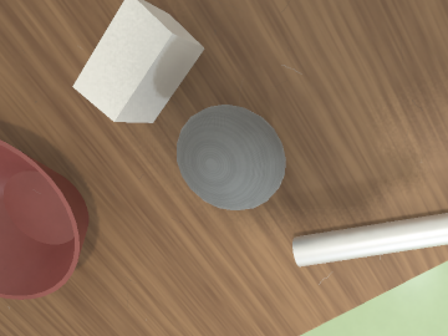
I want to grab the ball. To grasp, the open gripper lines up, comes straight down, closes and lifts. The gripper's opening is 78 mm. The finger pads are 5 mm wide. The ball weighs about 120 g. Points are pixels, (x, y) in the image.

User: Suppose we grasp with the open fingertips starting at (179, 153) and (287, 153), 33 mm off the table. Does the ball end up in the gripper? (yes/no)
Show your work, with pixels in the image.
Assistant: Way in: clear.
The fingers overlap it by 39 mm from their tips.
Width at the pads: 71 mm
Once gripped, the pads press on it about 10° from head-on.
Weight: about 120 g
Center of mass: (233, 159), 5 mm horizontally from the middle of where it's gripped
The pads can hold that.
Answer: yes
